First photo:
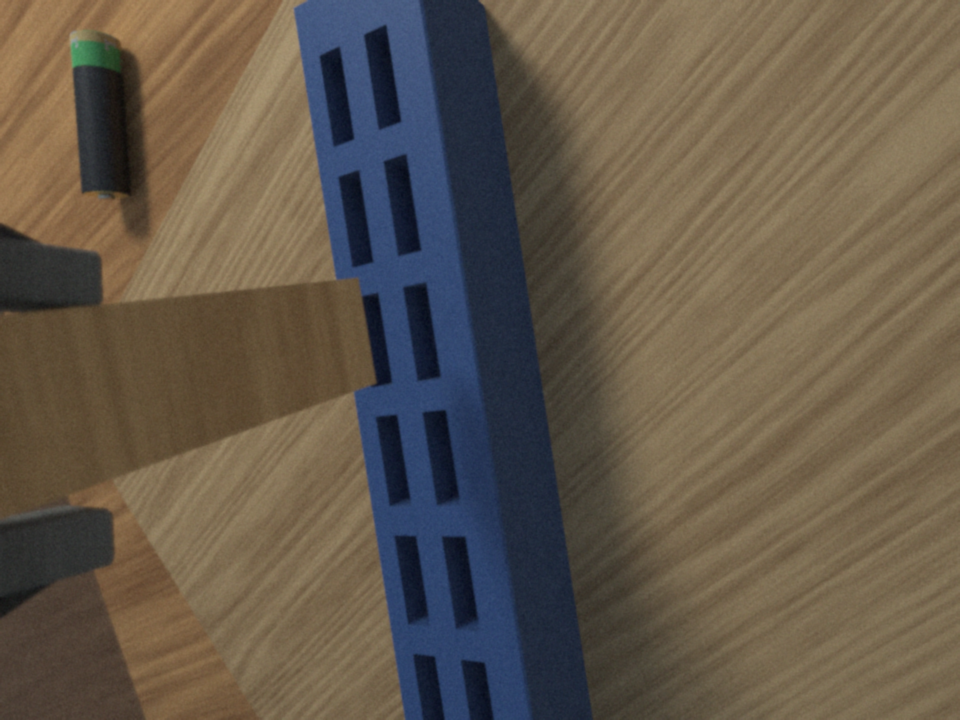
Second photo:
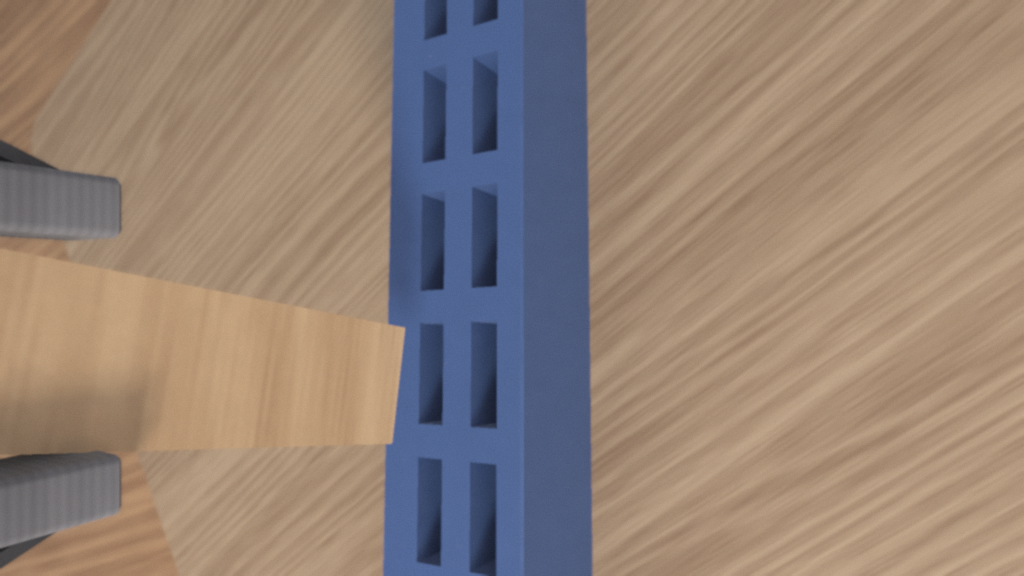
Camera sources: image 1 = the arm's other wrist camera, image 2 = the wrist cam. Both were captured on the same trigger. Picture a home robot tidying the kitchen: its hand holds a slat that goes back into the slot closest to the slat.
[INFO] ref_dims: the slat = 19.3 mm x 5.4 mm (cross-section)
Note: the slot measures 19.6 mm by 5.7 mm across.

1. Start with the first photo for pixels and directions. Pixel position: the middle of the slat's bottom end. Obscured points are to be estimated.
[356, 332]
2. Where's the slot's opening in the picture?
[421, 332]
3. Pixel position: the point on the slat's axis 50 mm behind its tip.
[84, 394]
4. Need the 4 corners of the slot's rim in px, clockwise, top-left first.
[403, 287], [426, 281], [441, 378], [417, 381]
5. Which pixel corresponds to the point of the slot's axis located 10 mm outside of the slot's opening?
[393, 335]
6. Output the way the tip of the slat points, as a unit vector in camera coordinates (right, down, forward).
[0.45, -0.17, 0.88]
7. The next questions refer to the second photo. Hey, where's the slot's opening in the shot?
[431, 373]
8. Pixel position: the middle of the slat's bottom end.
[387, 383]
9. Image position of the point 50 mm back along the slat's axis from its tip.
[77, 358]
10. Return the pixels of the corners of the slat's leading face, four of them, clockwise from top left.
[381, 327], [405, 327], [392, 443], [368, 439]
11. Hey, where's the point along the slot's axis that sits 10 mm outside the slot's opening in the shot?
[397, 374]
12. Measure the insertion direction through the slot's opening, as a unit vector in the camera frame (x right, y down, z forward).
[0.50, 0.09, 0.86]
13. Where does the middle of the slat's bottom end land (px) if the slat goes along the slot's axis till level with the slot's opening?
[444, 380]
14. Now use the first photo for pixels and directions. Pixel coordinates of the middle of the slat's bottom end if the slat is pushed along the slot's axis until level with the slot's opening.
[407, 327]
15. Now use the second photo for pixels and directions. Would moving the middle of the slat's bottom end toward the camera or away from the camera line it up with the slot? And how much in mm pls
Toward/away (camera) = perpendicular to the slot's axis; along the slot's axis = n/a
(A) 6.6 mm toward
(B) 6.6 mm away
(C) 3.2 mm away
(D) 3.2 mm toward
C
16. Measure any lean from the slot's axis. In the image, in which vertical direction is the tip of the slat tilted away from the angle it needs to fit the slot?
Down
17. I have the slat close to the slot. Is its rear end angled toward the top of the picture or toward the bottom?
Top
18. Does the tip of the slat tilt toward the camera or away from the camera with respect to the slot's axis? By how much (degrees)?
0°
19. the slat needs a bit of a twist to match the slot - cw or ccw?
ccw
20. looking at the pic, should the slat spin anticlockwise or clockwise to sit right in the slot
anticlockwise
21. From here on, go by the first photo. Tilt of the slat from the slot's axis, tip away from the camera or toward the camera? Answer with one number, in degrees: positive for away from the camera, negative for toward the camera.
1
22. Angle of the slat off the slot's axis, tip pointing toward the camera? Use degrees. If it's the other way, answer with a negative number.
-1
